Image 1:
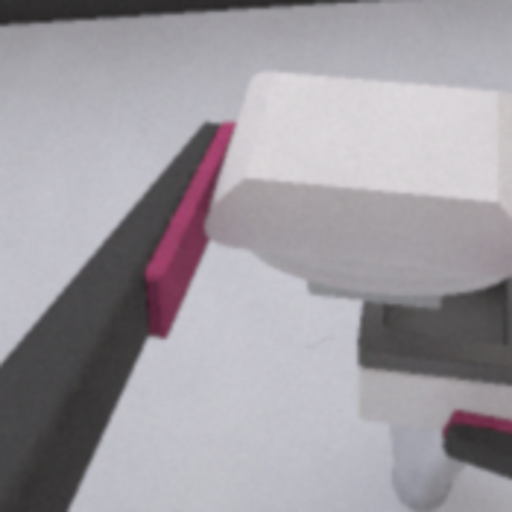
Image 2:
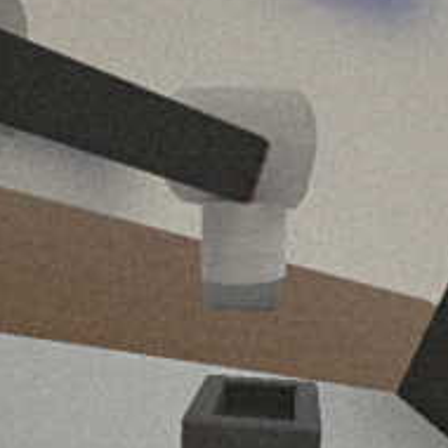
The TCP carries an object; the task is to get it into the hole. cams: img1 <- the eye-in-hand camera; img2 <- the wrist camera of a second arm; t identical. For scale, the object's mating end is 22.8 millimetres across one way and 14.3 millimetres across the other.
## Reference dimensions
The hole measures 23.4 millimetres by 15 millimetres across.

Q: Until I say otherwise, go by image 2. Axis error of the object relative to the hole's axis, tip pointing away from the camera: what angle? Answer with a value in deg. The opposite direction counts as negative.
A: -1

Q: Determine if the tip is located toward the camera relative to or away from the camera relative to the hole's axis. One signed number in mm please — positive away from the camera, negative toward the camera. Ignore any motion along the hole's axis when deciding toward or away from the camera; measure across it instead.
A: 14

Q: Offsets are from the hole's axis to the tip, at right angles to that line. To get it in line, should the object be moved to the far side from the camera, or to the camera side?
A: To the camera side, 14 mm.

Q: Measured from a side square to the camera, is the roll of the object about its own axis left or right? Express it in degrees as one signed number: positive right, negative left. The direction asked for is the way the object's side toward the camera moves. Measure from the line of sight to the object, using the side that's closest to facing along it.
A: -5

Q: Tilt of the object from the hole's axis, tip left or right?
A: right

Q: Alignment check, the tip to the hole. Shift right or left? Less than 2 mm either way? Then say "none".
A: right
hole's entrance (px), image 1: (447, 297)
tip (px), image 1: (378, 265)
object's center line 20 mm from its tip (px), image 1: (378, 202)
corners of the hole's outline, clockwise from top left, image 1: (392, 256), (506, 269), (507, 342), (384, 327)
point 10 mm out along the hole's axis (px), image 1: (451, 270)
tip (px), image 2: (244, 303)
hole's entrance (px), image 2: (257, 398)
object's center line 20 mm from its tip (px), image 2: (245, 204)
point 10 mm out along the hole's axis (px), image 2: (259, 348)
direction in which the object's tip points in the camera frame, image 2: [-0.02, 0.97, 0.24]
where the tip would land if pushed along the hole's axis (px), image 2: (240, 379)
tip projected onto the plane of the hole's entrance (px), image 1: (376, 311)

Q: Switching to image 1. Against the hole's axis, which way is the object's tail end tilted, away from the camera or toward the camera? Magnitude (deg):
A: 2° toward

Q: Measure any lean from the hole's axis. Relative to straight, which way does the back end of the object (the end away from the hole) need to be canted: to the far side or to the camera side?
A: Far side

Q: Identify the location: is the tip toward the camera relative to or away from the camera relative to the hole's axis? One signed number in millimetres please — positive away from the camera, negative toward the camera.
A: -5
